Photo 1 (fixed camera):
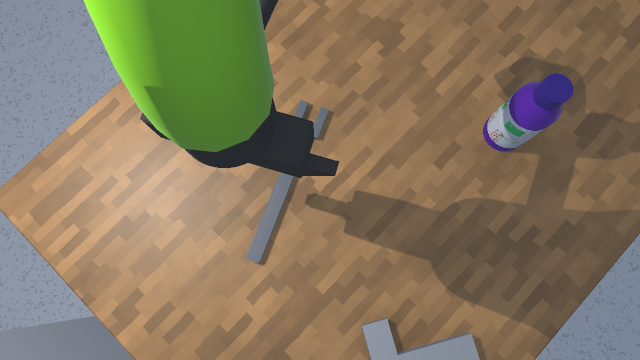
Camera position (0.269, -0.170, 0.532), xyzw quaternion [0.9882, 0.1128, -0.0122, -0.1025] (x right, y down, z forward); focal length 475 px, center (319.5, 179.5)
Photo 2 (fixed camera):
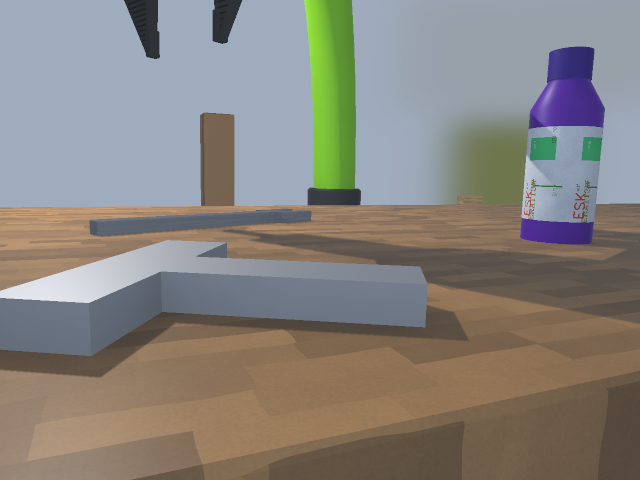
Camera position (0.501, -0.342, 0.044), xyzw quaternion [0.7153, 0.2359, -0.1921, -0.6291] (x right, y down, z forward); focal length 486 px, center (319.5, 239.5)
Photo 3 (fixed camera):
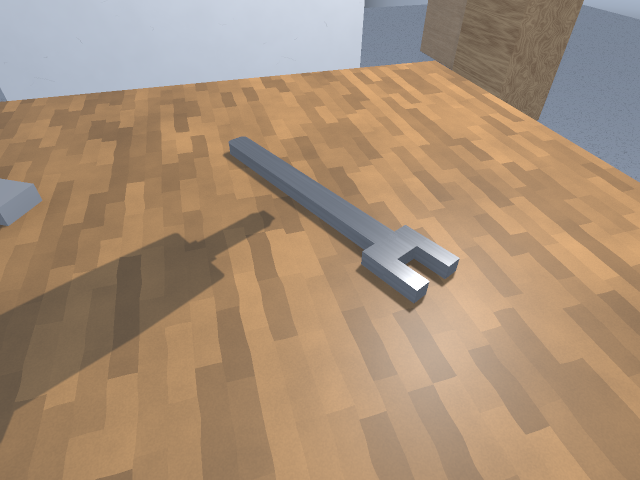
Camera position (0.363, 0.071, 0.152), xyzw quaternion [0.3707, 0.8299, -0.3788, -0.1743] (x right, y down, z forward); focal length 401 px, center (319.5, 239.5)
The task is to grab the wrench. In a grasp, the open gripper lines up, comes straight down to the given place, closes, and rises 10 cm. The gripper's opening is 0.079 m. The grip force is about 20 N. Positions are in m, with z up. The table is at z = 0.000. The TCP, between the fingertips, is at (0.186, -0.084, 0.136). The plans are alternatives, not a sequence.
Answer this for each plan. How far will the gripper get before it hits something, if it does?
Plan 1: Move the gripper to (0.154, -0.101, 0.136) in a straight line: All the way
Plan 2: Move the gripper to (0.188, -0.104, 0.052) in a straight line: All the way
